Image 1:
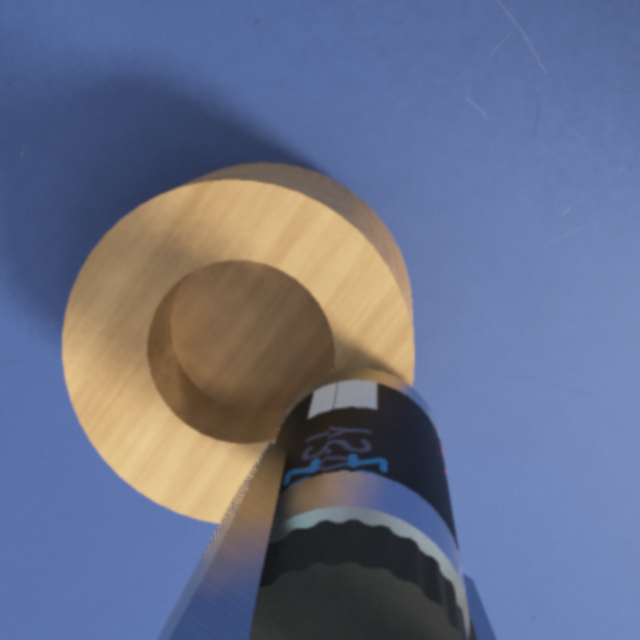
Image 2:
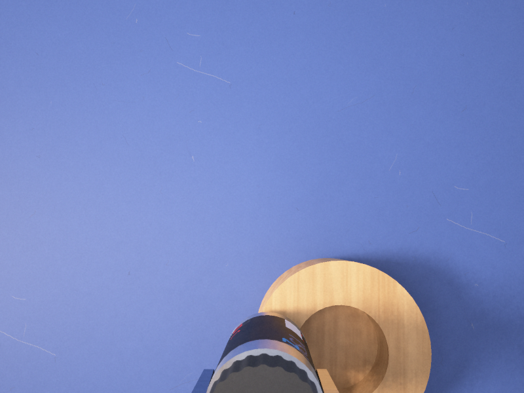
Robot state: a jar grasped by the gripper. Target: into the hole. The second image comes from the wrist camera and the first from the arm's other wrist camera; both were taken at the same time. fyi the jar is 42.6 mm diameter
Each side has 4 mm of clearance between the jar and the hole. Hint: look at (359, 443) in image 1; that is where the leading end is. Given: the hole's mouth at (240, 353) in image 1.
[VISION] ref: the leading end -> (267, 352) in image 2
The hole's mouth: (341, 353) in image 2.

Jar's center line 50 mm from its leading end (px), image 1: (351, 556)
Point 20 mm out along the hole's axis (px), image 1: (223, 381)
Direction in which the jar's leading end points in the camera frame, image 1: [0.04, -0.09, 1.00]
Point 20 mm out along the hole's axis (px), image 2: (349, 365)
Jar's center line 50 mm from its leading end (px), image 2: (265, 389)
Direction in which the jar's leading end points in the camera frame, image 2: [0.02, 0.10, 1.00]
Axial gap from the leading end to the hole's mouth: 2.4 mm
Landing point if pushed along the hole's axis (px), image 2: (267, 351)
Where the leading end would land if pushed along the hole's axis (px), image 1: (360, 439)
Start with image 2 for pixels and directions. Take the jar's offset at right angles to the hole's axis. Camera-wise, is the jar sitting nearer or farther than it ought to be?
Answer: nearer
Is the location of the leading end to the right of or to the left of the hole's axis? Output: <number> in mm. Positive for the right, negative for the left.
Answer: -36.9
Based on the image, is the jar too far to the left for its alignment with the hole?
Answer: Yes
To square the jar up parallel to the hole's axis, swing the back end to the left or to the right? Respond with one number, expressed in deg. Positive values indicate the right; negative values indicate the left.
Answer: 1
